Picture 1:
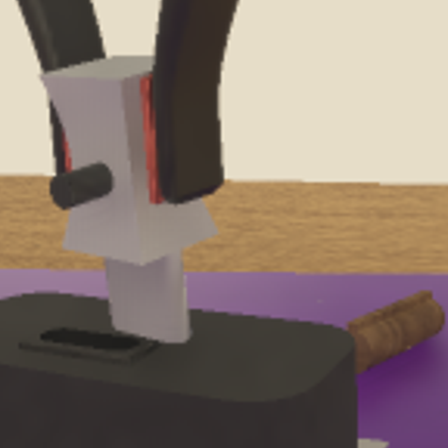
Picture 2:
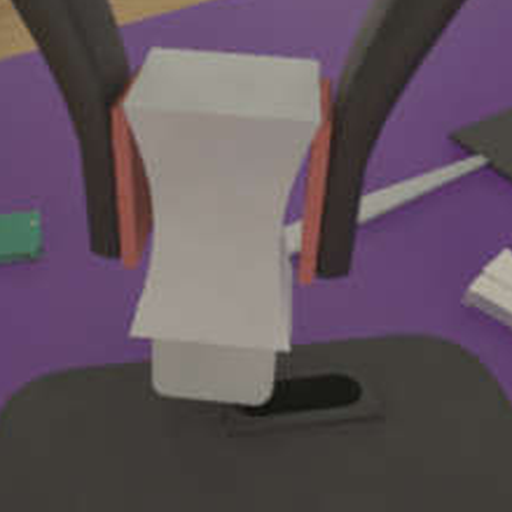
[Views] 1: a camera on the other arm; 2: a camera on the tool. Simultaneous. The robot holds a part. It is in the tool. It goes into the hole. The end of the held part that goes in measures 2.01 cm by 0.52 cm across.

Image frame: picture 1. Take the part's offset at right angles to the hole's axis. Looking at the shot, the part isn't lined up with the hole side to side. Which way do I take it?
Left
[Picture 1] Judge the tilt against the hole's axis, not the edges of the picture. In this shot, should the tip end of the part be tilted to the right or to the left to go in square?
It should be tilted to the left.
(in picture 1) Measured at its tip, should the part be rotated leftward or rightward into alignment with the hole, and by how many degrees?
Leftward, 2°
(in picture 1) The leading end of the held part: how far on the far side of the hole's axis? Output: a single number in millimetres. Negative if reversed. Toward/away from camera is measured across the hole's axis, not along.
-9
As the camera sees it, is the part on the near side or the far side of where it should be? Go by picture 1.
the near side
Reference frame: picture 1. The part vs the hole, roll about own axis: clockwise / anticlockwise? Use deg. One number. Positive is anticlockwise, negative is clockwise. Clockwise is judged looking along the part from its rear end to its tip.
-15
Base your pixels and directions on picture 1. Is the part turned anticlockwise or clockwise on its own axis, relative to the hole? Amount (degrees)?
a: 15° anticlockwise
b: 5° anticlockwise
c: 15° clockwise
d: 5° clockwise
c
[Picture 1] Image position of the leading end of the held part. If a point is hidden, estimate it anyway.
[151, 332]
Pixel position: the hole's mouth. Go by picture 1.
[88, 339]
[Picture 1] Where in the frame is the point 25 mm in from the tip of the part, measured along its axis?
[136, 213]
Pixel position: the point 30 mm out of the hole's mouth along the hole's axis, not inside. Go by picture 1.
[75, 200]
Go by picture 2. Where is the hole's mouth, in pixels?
[297, 394]
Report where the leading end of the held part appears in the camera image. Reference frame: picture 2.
[211, 389]
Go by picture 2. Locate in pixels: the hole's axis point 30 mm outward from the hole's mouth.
[314, 254]
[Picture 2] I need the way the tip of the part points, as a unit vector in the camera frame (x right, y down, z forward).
[-0.05, 0.82, 0.58]
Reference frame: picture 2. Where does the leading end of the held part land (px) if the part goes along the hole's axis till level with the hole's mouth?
[211, 404]
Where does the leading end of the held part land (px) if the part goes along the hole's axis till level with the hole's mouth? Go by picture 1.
[152, 348]
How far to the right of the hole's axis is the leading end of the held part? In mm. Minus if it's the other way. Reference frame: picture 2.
-15
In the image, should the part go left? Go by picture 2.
No
